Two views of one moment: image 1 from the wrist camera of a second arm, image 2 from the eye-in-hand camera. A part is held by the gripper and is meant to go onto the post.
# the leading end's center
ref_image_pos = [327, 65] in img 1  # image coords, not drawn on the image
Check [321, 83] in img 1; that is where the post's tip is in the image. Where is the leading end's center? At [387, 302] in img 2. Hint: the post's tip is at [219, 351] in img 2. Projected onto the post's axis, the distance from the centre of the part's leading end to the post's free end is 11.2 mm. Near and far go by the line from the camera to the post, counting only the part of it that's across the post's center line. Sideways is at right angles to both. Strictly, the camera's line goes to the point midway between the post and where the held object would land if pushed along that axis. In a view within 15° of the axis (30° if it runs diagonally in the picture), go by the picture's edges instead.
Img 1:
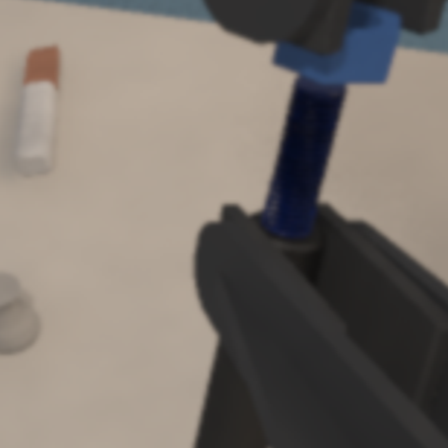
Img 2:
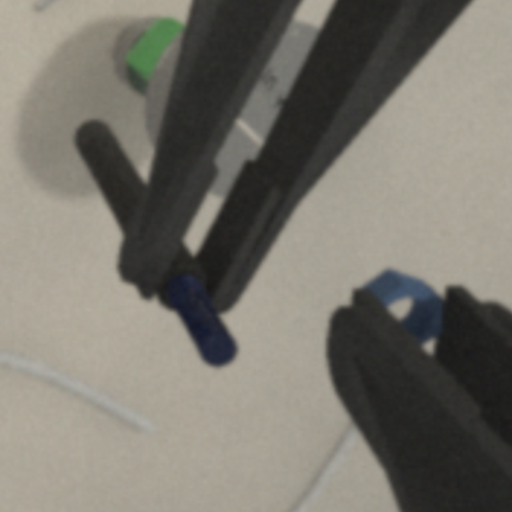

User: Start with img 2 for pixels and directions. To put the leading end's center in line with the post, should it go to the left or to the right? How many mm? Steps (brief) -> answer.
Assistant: Leading end at [387, 302], post at [219, 351]
Gap along the axis ≈ 11.2 mm
Pushed straight on, it lands at [351, 266]
Its miss has a component of 156.8 px to the right
Scale that way ≈ 6.75 px/mm
Offset = 156.8 / 6.75 = 23.2 mm
=> left, 23.2 mm
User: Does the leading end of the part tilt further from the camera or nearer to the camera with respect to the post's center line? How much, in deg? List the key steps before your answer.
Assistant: If it were straight, the part would be seen about 38° from end-on
It's seen about 38° from end-on
Its back end leans 38 - 38 = 0°
=> 0°
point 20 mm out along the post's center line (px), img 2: [266, 431]
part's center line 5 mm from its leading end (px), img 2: [405, 320]
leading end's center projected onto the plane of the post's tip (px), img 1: [302, 165]
